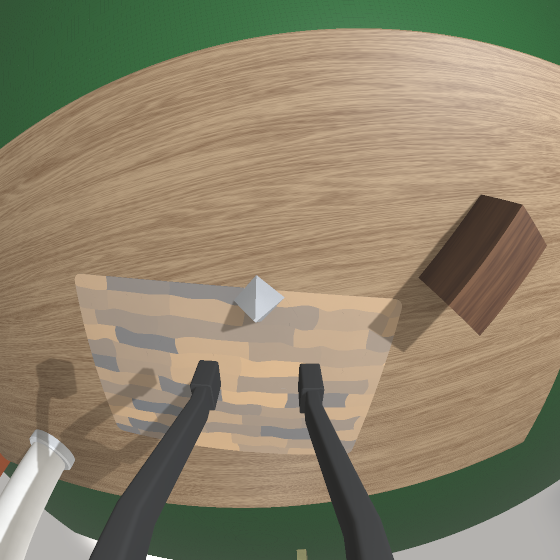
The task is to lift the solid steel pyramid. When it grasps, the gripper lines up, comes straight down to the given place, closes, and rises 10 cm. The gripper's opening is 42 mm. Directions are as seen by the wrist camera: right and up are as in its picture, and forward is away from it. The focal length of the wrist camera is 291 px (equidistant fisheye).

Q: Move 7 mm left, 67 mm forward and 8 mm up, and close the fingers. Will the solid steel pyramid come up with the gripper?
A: No.

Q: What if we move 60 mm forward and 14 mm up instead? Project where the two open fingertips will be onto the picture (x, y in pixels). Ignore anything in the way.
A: (235, 329) and (293, 331)

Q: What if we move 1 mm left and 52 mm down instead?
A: (223, 453) and (295, 456)
